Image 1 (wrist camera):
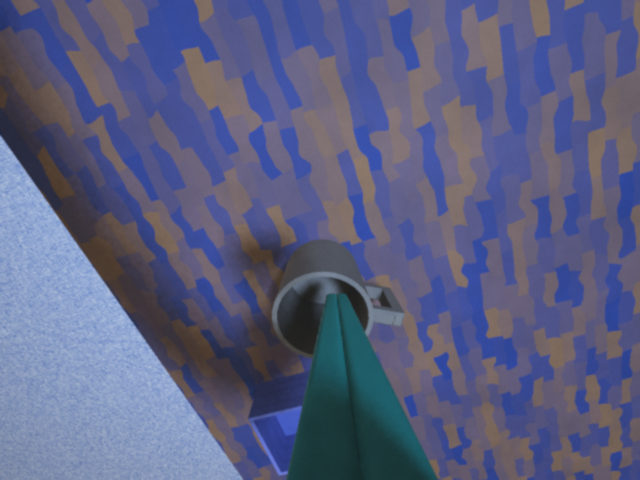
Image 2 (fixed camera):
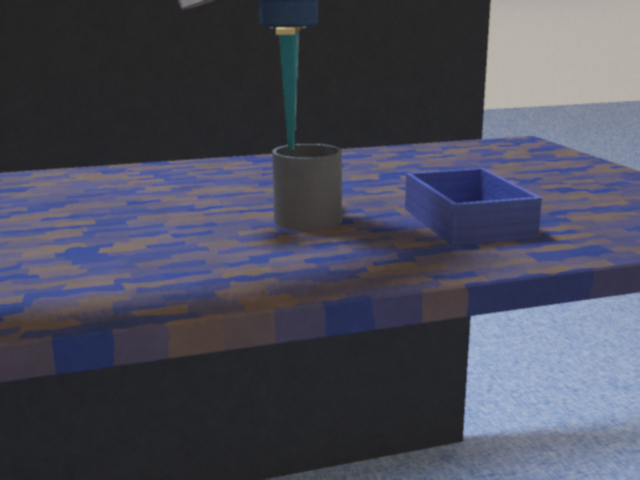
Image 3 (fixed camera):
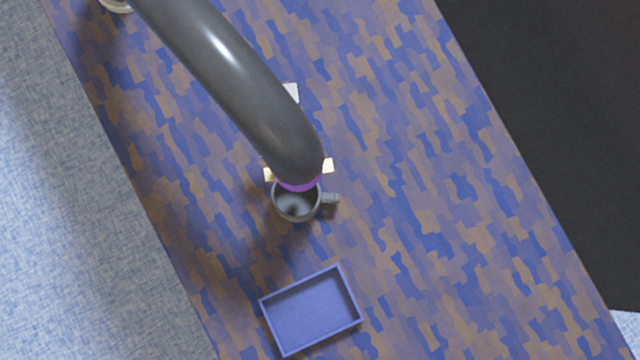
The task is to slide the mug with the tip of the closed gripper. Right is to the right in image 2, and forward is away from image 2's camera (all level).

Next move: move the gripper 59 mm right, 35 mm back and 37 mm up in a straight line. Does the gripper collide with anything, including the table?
No.
